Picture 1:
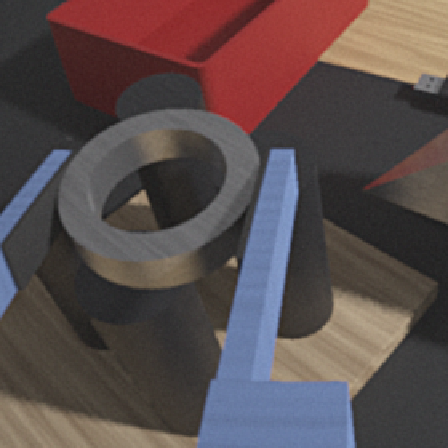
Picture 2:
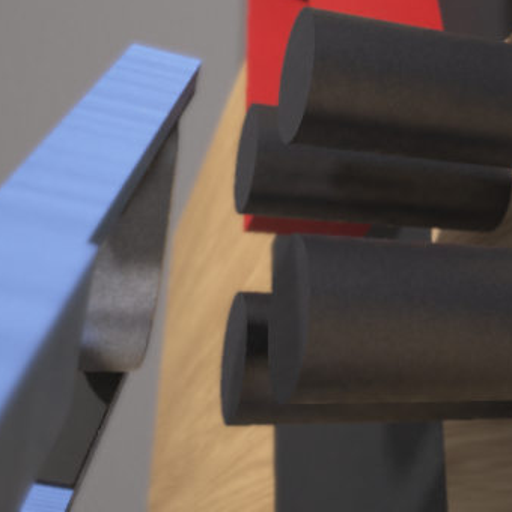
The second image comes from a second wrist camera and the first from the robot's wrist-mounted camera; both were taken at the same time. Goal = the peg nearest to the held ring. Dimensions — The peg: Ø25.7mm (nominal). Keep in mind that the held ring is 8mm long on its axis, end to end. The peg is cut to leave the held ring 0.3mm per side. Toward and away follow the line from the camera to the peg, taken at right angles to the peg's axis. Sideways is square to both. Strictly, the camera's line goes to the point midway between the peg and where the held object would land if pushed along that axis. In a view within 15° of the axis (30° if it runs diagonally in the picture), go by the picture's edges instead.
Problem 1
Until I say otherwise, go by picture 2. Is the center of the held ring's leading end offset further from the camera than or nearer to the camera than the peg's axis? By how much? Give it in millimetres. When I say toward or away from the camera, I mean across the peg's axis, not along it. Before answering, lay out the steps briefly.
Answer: Picture 2: leading end at [156, 227], peg at [287, 315]
Picture 1: leading end at [166, 205], peg at [129, 275]
Let g be the gap along the axis, d the offset away from picture 2's camera, and s the offset downward in picture 2
s ≈ -11.8 mm
In picture 2 it looks 19.2 mm out along the axis: 0.97 g + 0.24 d + 0.01 s = 19.2
In picture 1 it looks 8.5 mm out along the axis: 0.65 g + 0.76 d - 0.04 s = 8.5
Solving: g = 21.9 mm, d = -8.2 mm
=> 8.2 mm nearer
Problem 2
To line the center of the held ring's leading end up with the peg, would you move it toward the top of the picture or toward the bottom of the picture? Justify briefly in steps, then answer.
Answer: Leading end at [156, 227], peg at [287, 315]
Gap along the axis ≈ 22.0 mm
Pushed straight on, it lands at [307, 237]
Its miss has a component of 79.2 px toward the top of the picture
Scale that way ≈ 6.7 px/mm
Offset = 79.2 / 6.7 = 11.8 mm
=> Down
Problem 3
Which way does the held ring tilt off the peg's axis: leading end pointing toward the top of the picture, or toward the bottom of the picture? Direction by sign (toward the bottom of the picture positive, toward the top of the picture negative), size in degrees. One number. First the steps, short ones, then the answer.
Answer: Leading end at [156, 227]
10 mm back along its center line: [80, 222]
If it were straight, that would be at [80, 222]
The difference has a component of 0.0 px toward the top of the picture
At about 7.52 px/mm, that's 0.0 / 7.52 = 0.0 mm
Its rear end leans asin(0.0 / 10) = 0° that way
=> 0
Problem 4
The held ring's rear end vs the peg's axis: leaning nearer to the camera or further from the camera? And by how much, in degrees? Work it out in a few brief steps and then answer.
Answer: If it were straight, the held ring would be seen about 85° from end-on
It's seen about 85° from end-on
Its rear end leans 85 - 85 = 0°
=> 0°
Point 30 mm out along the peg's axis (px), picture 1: [82, 177]
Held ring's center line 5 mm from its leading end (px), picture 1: [159, 187]
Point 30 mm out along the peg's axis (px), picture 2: [81, 310]
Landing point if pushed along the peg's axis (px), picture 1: [192, 274]
